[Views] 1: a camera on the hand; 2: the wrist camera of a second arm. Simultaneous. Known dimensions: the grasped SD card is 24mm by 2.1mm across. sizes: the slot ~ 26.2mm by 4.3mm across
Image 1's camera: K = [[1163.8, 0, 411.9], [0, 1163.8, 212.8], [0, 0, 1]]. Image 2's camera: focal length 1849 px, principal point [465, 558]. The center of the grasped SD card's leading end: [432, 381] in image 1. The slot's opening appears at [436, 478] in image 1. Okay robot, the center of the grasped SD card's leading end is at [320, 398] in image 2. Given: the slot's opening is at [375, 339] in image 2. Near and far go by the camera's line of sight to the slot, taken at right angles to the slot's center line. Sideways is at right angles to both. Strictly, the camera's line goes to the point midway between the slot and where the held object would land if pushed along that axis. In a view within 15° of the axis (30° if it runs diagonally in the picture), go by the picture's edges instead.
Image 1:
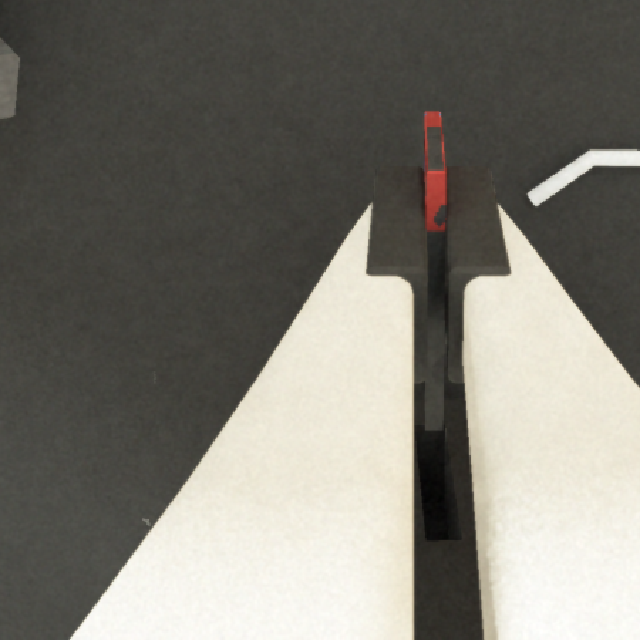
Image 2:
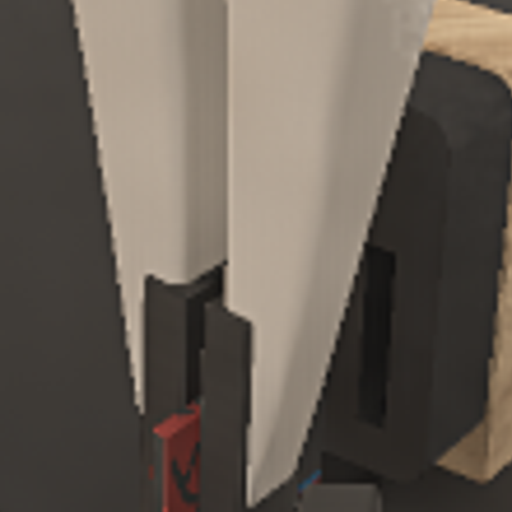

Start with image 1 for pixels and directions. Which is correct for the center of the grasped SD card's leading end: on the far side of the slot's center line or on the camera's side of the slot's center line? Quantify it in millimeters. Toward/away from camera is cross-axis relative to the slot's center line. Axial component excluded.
2 mm to the far side

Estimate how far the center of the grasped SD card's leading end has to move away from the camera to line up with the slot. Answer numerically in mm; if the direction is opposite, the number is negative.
-2

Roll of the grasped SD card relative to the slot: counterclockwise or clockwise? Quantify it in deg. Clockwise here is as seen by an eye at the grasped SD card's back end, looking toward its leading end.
3.0° clockwise

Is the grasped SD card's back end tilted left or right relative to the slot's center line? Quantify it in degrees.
0.0°

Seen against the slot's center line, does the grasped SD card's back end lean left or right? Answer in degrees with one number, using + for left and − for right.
0.0
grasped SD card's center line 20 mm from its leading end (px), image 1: [433, 234]
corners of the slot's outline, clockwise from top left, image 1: [414, 425], [444, 424], [462, 540], [425, 541]
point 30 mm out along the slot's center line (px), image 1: [438, 262]
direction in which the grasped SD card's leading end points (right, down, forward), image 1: [0.00, 0.94, 0.35]
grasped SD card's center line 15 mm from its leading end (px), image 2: [248, 452]
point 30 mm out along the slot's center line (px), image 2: [234, 444]
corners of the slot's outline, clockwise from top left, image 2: [366, 242], [396, 253], [384, 430], [357, 419]
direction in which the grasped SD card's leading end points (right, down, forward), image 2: [0.51, -0.49, 0.70]
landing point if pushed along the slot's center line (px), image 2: [377, 355]
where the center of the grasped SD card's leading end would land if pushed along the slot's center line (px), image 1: [432, 468]
